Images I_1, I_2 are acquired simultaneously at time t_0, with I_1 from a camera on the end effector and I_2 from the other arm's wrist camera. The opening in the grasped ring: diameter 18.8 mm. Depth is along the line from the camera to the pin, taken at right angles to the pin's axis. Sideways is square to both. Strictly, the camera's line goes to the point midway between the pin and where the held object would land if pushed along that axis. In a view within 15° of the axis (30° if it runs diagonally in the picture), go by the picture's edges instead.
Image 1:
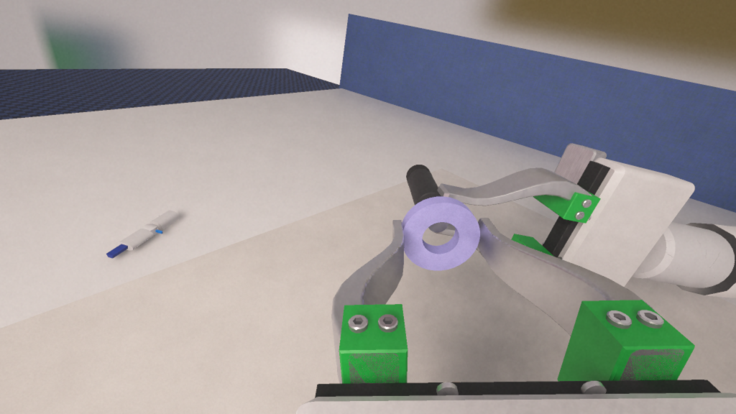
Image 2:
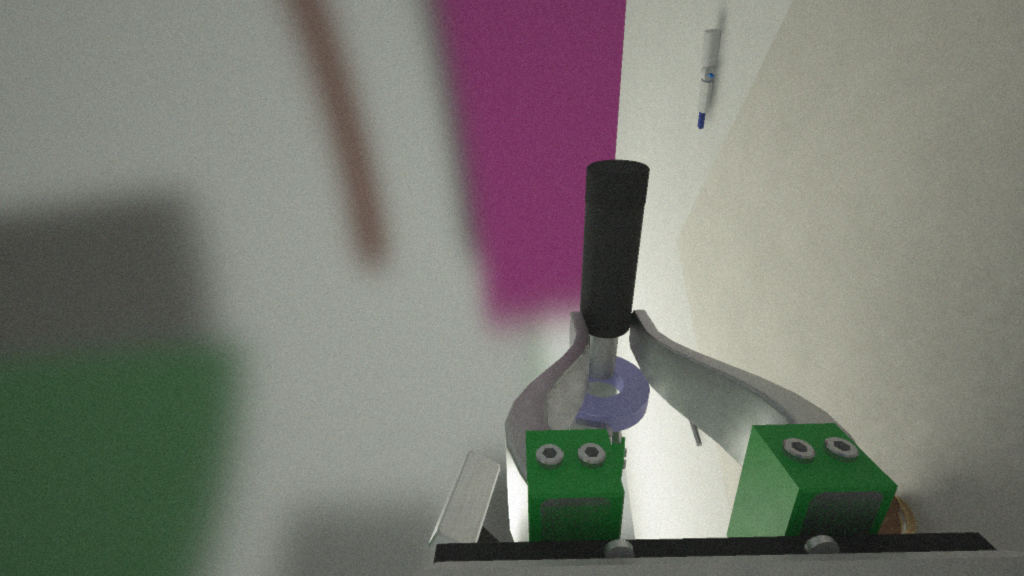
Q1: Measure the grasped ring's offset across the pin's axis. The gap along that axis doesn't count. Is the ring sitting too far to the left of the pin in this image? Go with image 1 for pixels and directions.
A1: Yes

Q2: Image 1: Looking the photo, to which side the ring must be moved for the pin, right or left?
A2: Right

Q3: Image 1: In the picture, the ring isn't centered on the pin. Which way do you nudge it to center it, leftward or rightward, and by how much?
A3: Rightward, 1.8 mm
